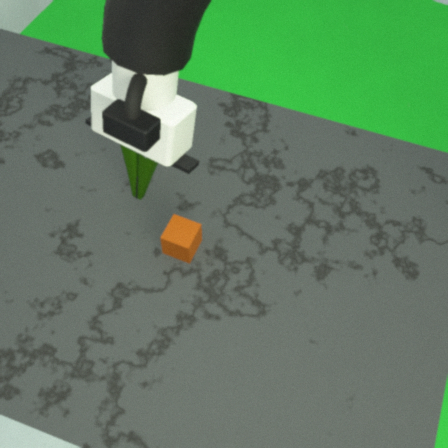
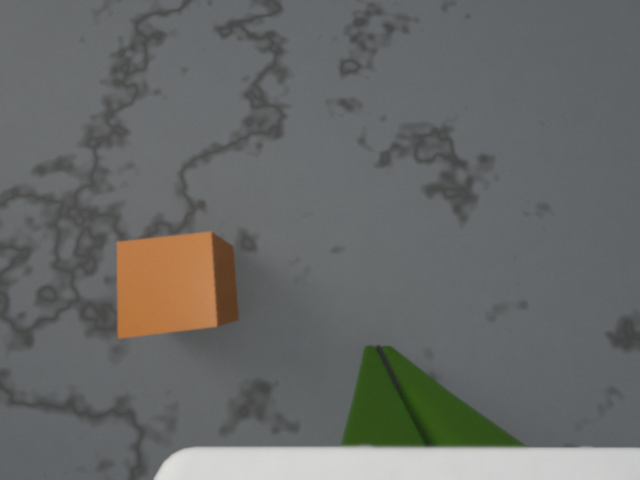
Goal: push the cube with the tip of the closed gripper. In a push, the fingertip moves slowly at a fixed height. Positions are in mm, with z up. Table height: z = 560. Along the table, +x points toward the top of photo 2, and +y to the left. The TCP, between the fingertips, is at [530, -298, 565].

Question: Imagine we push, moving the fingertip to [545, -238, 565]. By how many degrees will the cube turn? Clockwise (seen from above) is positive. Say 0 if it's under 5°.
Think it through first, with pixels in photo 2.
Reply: The push goes from [377, 354] to [221, 315].
In photo 2, it goes mostly left.
The center of mass is at [184, 285]. Projected to the push's height, it's at [194, 286].
The push's line passes below the center of mass.
Pushing left, below the center of mass, turns it clockwise.
Answer: 16
